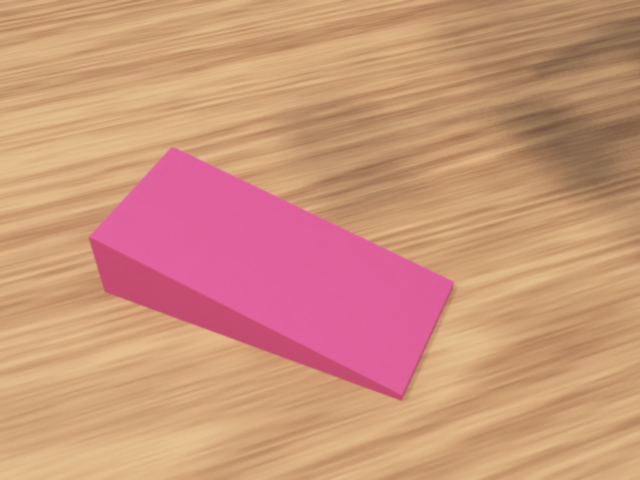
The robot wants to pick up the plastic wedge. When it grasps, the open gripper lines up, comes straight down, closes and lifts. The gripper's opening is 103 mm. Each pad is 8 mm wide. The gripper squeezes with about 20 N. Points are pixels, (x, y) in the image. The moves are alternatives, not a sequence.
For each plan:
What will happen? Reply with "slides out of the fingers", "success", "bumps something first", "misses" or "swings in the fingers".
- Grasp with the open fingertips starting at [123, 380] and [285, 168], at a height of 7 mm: success
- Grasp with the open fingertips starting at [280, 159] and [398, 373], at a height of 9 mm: slides out of the fingers
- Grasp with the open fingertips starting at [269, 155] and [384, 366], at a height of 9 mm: slides out of the fingers
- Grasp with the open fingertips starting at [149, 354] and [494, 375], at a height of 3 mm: slides out of the fingers
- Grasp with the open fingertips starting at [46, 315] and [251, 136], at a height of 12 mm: success
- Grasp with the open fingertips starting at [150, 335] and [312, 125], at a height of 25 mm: misses
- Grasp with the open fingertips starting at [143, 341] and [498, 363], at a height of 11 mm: misses
